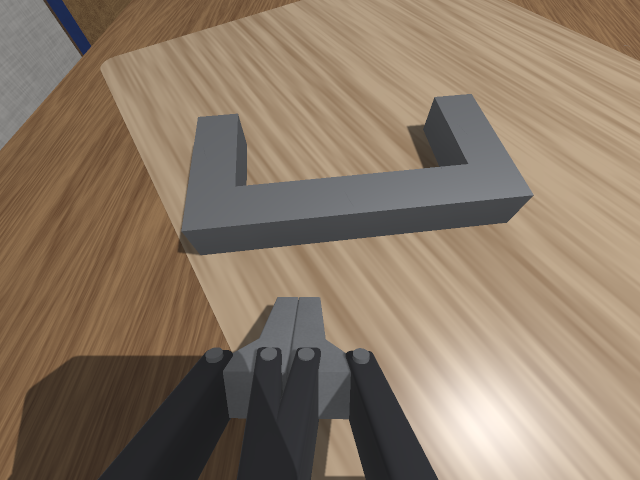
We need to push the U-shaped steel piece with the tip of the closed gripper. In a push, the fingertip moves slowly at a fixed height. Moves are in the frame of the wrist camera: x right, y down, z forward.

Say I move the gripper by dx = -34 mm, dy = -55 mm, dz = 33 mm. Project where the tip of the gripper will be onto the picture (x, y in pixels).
[236, 191]

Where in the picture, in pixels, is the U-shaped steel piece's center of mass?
[350, 184]

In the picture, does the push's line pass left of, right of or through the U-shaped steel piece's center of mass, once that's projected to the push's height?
Left of it

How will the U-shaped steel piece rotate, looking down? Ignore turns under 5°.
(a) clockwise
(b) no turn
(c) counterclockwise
a

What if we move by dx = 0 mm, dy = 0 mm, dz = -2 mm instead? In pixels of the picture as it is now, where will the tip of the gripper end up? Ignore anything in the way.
[298, 317]
